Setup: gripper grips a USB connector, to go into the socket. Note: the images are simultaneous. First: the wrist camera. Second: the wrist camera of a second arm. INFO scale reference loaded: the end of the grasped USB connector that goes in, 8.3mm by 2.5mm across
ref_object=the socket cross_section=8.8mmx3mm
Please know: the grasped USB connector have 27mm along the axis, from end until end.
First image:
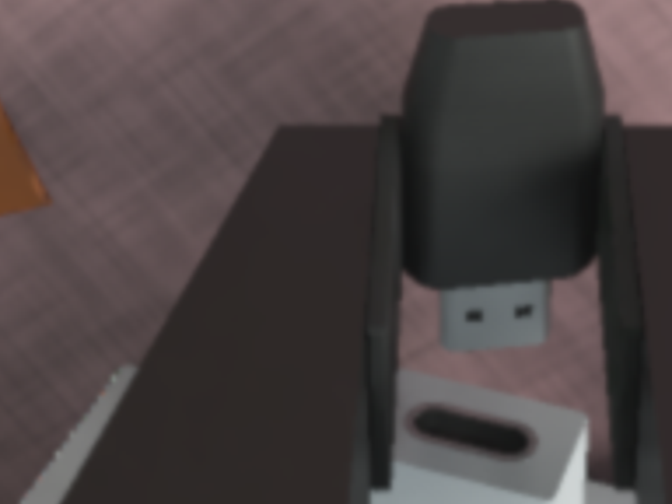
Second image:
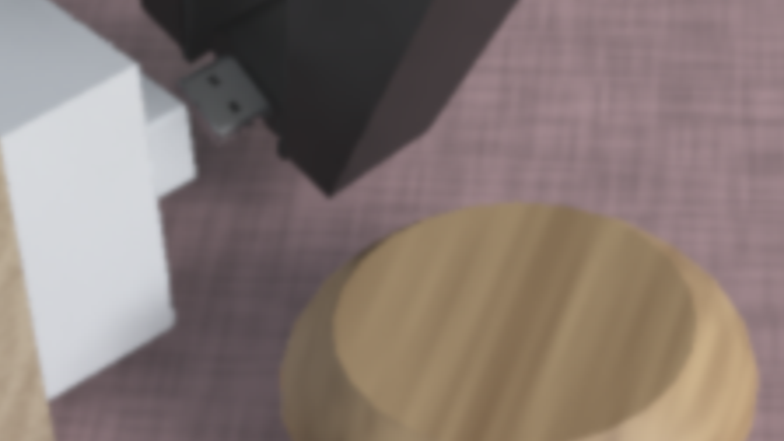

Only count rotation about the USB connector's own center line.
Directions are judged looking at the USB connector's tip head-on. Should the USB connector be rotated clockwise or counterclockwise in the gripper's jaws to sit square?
Counterclockwise
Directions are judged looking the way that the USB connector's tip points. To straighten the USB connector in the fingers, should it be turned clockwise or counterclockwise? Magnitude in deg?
10.3° clockwise
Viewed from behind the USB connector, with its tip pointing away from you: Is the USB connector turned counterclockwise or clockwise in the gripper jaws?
Counterclockwise
